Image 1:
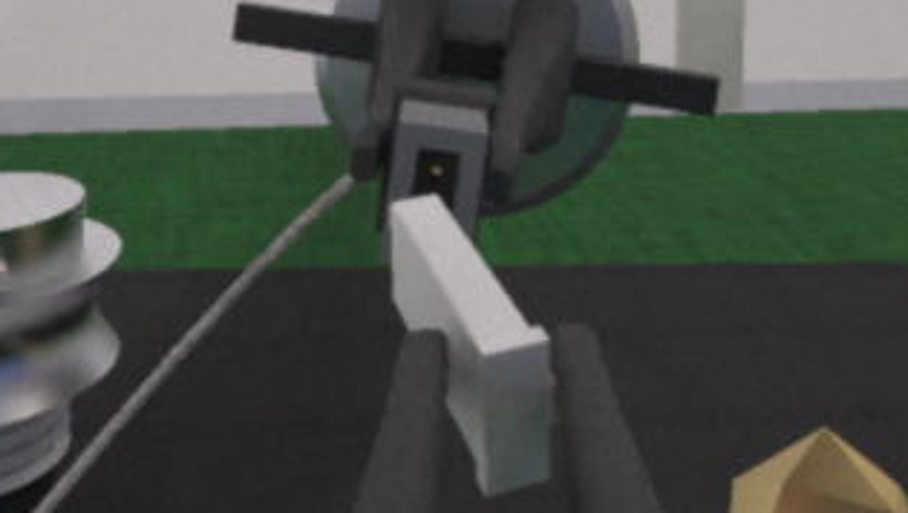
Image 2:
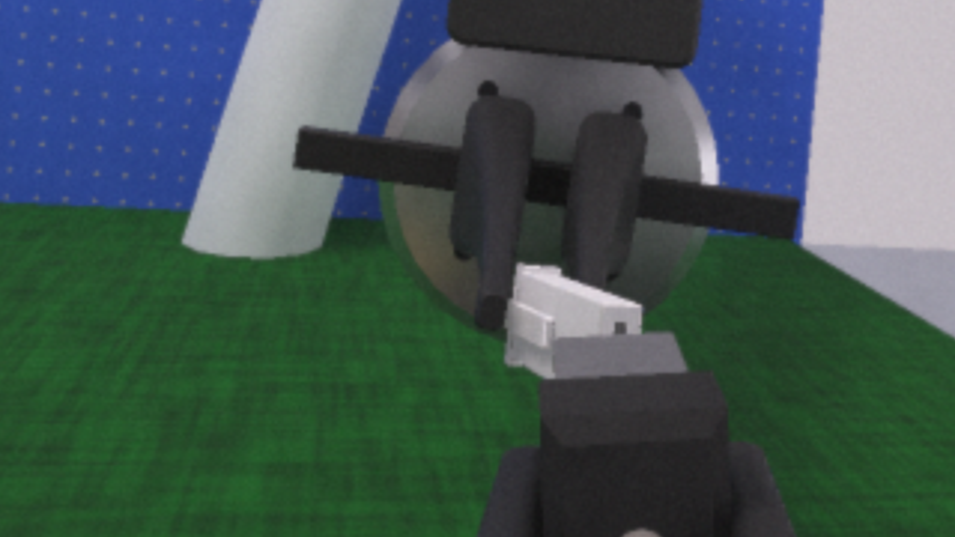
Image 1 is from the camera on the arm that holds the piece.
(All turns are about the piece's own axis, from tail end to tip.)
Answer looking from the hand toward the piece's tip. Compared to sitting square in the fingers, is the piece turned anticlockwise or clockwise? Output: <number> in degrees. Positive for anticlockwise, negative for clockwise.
-1.2

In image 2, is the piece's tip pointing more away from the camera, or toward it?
Toward
